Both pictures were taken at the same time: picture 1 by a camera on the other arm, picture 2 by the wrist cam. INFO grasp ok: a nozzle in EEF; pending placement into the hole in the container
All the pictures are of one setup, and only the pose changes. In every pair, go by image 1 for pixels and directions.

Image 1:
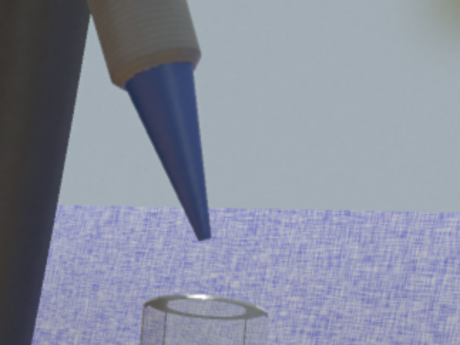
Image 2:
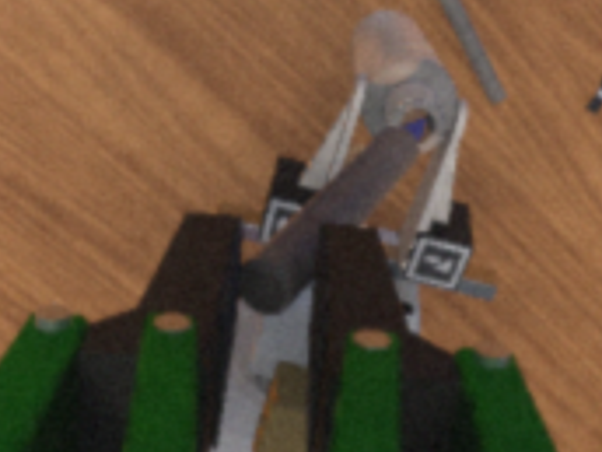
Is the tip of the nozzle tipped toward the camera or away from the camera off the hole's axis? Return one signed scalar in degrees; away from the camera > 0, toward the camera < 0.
11
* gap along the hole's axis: 9 mm

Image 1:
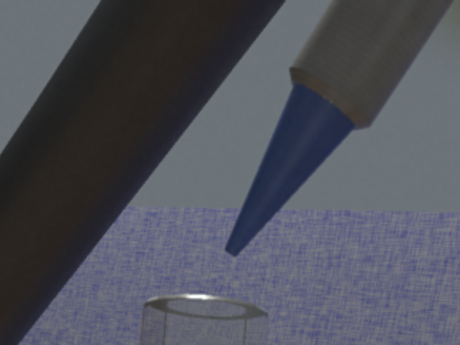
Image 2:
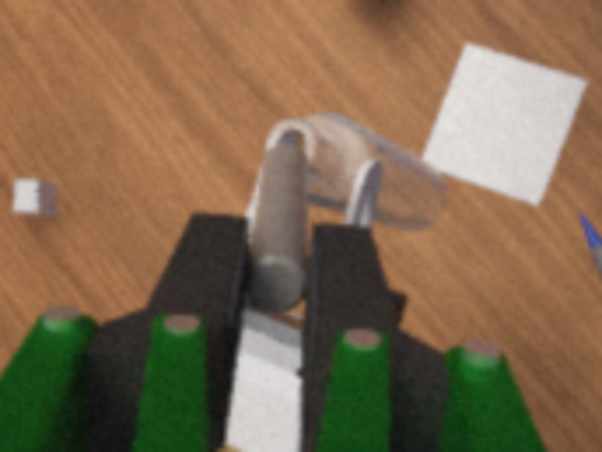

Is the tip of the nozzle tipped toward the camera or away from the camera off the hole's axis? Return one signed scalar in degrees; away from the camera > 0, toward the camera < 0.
19
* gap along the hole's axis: 7 mm

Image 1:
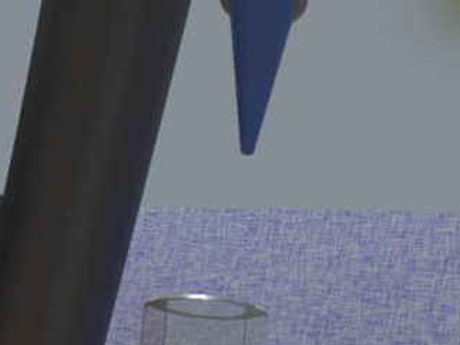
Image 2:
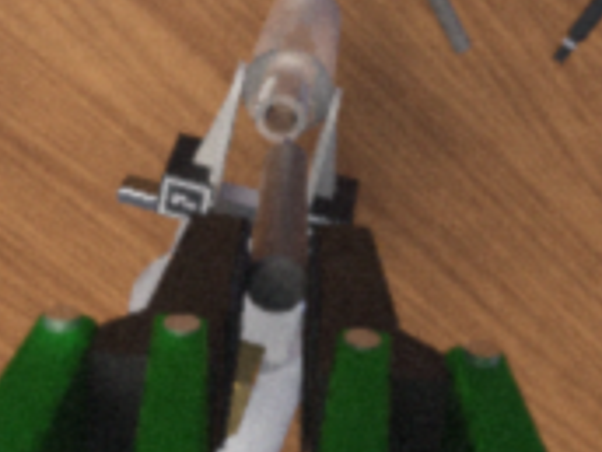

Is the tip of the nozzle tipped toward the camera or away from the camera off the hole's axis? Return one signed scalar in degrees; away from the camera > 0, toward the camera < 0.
-6
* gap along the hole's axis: 19 mm

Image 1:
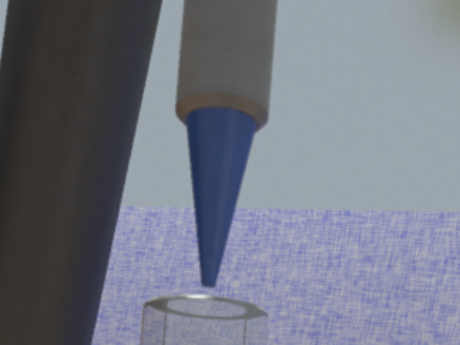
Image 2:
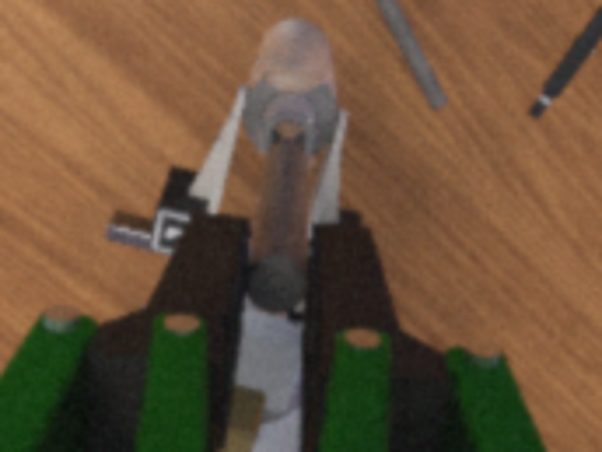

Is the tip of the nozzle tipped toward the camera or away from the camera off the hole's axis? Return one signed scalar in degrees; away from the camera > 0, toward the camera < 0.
0
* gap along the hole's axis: 3 mm

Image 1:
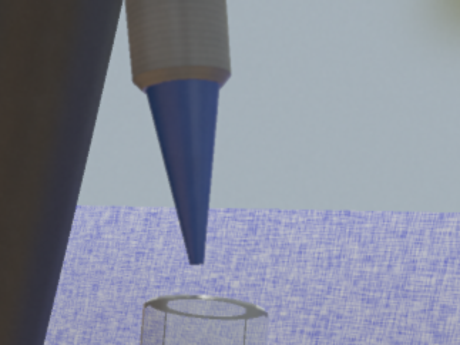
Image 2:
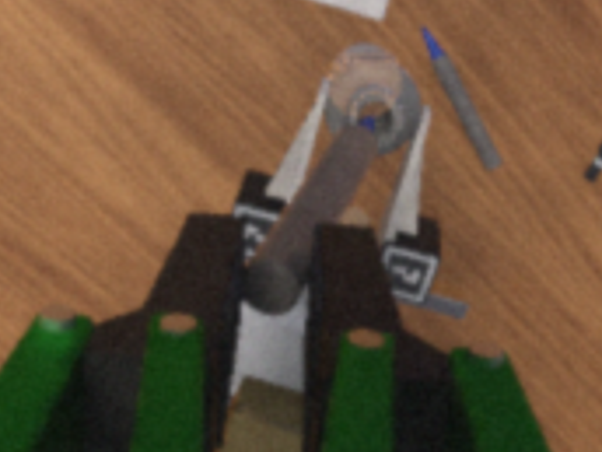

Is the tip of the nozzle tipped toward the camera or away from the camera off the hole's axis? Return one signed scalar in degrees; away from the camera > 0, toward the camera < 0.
15
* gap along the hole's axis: 5 mm

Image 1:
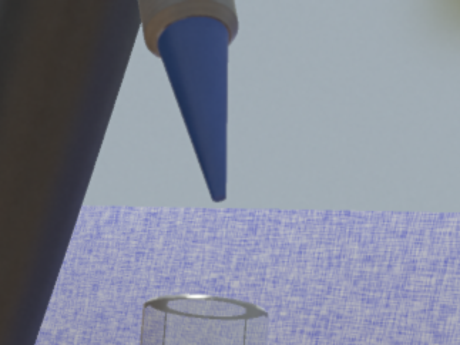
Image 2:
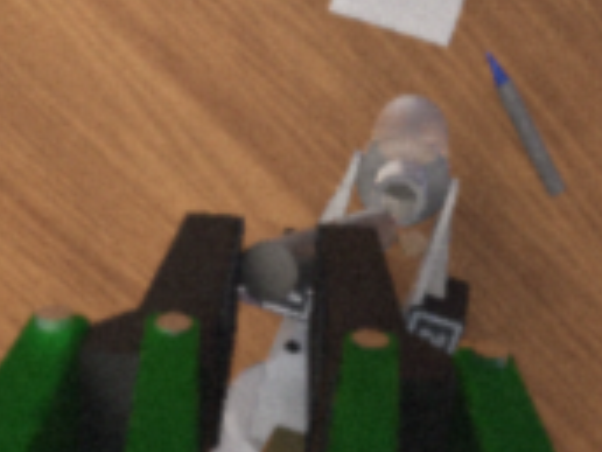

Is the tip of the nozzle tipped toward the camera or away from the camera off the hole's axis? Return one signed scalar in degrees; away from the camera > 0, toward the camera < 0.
-6
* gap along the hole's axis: 11 mm
